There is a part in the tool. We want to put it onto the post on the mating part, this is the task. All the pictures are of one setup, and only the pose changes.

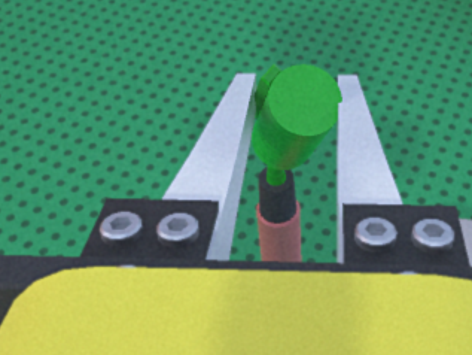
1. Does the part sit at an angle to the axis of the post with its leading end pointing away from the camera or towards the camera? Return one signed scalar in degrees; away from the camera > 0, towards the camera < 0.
26

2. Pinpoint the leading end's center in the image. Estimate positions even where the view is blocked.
(283, 139)

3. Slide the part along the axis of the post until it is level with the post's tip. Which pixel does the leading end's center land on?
(284, 160)

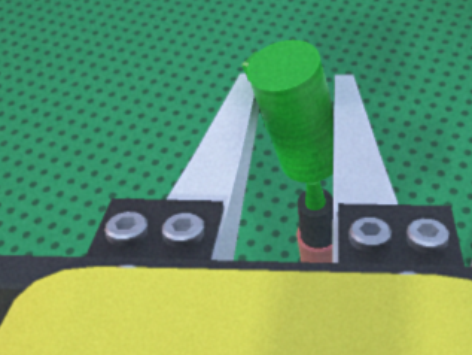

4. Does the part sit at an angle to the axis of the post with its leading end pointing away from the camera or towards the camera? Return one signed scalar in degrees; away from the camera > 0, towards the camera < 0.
-1

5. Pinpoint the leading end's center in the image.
(313, 157)

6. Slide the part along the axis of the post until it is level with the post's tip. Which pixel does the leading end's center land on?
(316, 184)

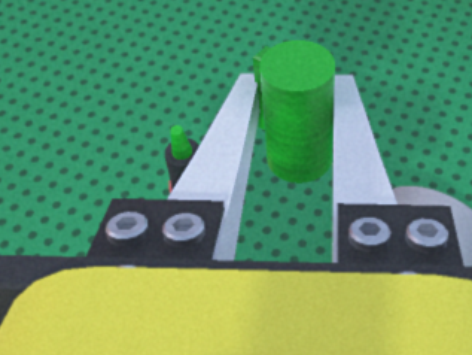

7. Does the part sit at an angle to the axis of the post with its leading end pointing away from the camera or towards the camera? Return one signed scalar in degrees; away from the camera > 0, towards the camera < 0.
-3

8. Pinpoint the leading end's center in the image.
(299, 158)

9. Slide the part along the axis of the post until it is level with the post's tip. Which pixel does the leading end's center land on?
(300, 166)
